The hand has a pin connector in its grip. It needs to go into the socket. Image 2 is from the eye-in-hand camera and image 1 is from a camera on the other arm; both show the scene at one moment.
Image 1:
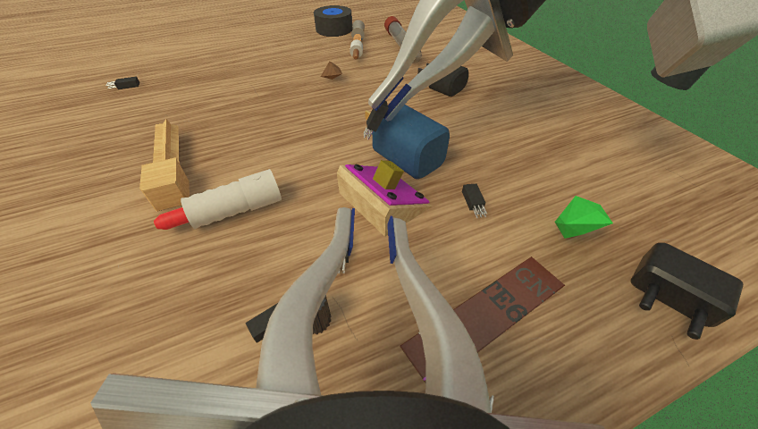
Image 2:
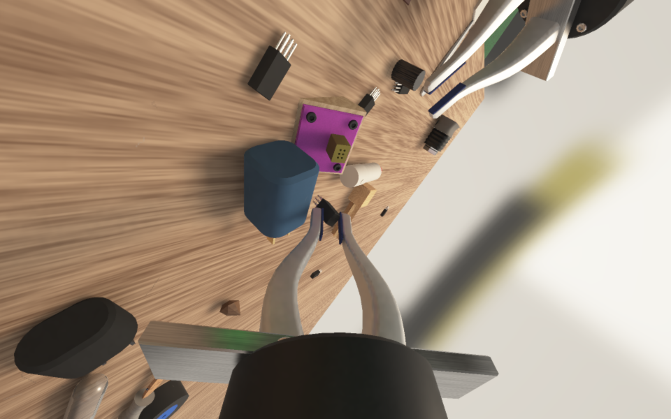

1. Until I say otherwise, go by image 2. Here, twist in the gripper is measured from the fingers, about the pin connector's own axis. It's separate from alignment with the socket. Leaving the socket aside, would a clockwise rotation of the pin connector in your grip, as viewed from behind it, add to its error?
Yes
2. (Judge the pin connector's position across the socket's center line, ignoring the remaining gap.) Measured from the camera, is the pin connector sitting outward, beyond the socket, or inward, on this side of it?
Outward
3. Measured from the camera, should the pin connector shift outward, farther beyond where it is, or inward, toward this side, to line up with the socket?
Inward
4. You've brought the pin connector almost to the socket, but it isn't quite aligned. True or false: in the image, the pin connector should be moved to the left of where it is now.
False
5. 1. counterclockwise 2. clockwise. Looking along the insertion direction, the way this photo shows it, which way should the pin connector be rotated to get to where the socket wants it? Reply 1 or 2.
1
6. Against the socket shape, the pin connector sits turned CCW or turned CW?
CW
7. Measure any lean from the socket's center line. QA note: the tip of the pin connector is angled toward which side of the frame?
Left
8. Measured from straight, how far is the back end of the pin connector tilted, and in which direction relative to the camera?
6.2°, toward the camera
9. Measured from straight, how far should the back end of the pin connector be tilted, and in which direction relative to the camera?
6.2°, away from the camera
